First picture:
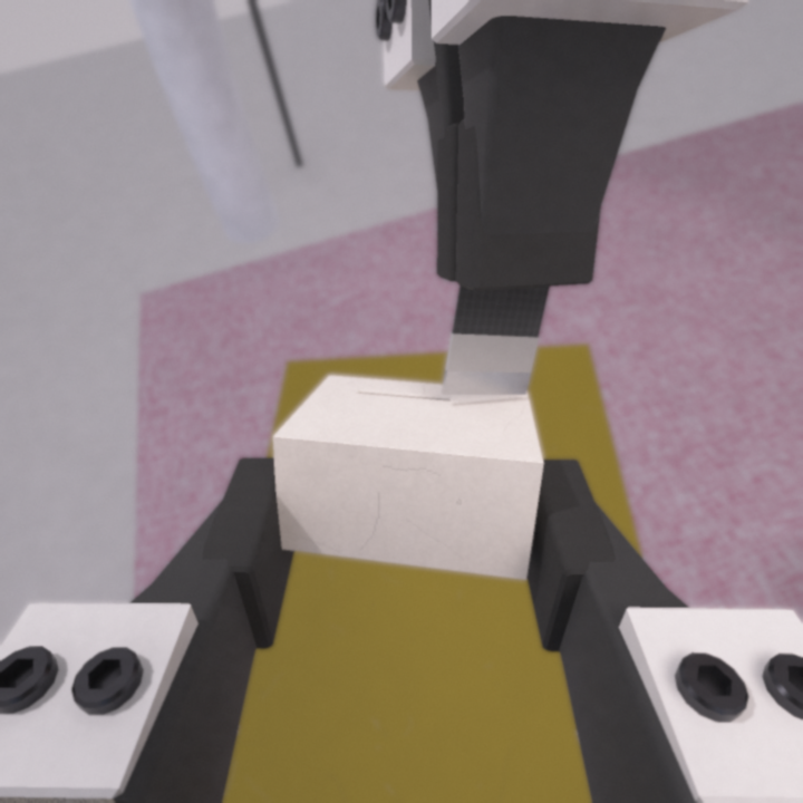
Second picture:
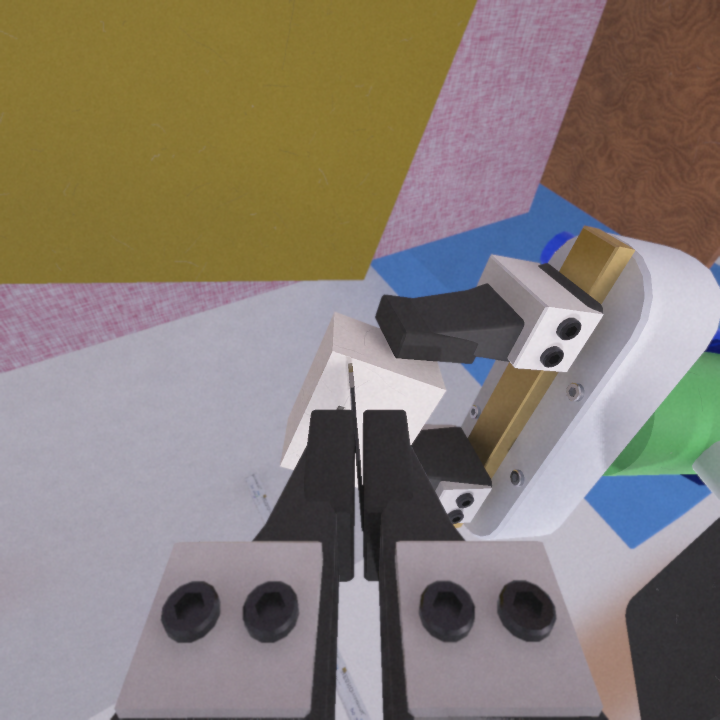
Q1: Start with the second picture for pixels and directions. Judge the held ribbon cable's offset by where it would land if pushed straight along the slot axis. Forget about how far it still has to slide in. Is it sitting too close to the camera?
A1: Yes

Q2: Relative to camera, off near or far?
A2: Near

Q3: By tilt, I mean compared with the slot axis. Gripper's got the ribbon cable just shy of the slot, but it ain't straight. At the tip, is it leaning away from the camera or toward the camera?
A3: Away

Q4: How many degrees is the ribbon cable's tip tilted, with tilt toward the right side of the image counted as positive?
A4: -2°

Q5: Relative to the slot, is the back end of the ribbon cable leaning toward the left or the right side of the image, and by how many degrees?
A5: Toward the right side, 2 degrees

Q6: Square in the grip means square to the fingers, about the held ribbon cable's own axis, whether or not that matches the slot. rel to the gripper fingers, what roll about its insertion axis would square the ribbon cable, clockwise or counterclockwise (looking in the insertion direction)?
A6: clockwise

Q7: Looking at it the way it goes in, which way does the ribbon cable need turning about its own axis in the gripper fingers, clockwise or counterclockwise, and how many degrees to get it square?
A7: 3° clockwise

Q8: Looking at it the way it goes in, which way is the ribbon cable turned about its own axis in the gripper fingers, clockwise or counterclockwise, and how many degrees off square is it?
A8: 3° counterclockwise

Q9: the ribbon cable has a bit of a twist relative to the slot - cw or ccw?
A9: ccw

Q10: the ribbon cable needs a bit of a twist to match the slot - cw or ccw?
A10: cw

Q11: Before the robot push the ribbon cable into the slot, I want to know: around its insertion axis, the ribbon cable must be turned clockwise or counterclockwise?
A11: Clockwise

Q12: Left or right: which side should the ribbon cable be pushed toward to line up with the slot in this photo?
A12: left

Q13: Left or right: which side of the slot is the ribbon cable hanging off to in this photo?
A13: right

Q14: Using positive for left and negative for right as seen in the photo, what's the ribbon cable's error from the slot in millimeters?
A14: -5 mm
